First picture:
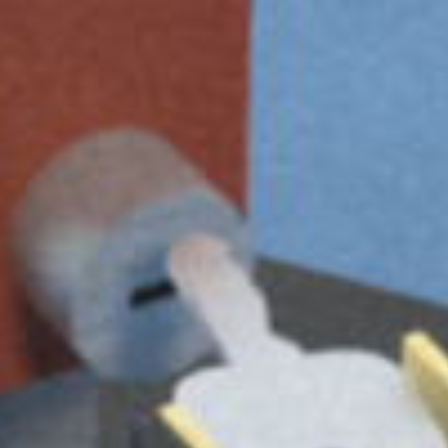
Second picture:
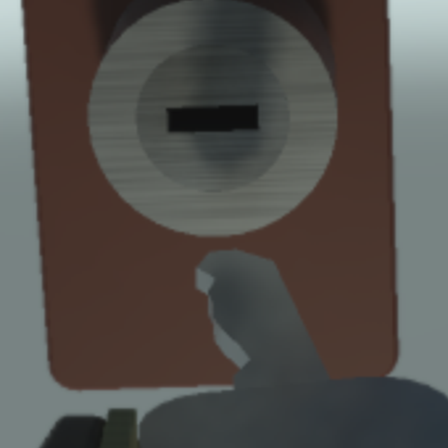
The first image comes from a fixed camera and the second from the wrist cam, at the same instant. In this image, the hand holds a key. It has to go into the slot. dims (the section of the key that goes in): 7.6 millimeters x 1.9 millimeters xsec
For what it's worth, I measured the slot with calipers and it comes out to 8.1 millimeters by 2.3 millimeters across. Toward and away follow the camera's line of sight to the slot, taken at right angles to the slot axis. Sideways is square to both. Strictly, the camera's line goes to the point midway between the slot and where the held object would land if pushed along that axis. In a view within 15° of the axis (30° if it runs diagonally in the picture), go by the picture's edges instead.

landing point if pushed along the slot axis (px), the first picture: x=158, y=204
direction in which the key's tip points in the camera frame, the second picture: [-0.22, -0.30, 0.93]
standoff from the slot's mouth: 7.5 mm

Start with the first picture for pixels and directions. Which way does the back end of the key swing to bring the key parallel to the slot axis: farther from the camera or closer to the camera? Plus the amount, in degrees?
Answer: 11° farther

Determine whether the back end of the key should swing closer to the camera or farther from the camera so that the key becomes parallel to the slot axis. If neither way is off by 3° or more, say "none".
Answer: farther
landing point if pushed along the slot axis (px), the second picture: x=226, y=230

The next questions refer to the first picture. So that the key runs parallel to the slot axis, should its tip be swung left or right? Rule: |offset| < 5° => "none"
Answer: left

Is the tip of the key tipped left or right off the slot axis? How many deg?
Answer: 8° right
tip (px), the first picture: x=194, y=242

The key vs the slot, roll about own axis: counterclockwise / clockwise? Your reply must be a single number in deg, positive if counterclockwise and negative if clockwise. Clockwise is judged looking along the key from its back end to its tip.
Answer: -2
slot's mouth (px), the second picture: x=212, y=118
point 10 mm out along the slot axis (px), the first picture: x=211, y=339
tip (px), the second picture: x=223, y=260
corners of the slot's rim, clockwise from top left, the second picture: x=166, y=107, x=258, y=104, x=259, y=130, x=167, y=133
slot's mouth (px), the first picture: x=163, y=289
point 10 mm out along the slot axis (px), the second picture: x=206, y=153

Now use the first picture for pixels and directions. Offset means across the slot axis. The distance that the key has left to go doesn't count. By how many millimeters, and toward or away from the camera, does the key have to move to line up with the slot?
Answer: 8.9 mm away from the camera.
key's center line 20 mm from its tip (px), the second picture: x=268, y=367

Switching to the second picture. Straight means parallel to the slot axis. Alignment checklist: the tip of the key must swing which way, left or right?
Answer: right

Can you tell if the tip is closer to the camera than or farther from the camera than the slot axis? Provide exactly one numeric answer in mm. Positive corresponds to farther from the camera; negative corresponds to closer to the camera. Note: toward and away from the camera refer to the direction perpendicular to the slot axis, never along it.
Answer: 10.1
